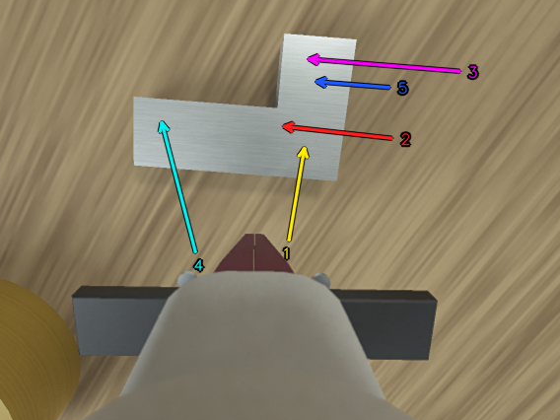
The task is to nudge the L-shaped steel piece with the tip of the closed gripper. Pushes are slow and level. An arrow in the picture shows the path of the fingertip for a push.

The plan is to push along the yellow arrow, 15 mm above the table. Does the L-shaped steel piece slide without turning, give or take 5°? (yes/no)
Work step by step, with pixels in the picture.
The push goes from [289, 240] to [304, 148].
In the picture, it goes mostly up.
The center of mass is at [256, 124].
The push's line passes right of the center of mass.
Pushing up, right of the center of mass, turns it counterclockwise.
Answer: no
